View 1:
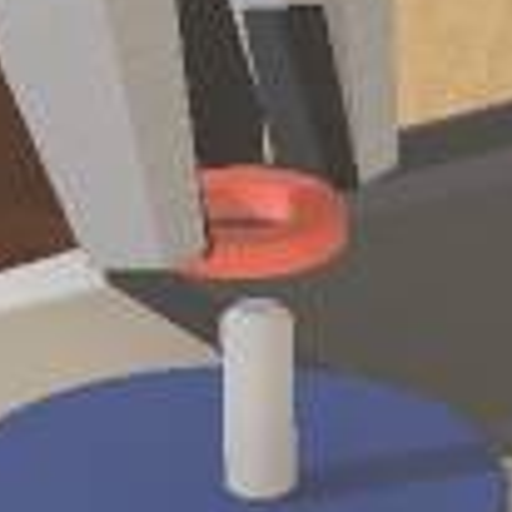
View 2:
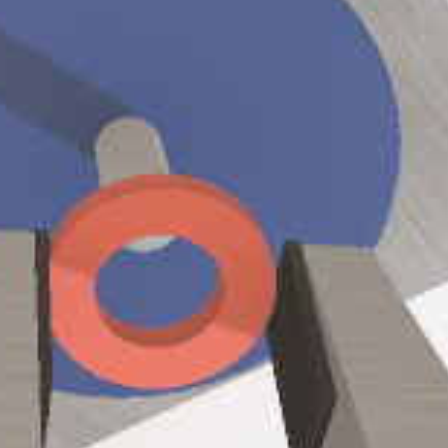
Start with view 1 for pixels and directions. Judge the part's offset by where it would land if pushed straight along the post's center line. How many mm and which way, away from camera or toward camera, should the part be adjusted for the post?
1.1 mm toward the camera.
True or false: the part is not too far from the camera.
False
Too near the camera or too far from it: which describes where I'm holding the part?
Too far from it.
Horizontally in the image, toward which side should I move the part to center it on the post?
The right.
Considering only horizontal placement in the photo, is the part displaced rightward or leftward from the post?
It's displaced leftward.
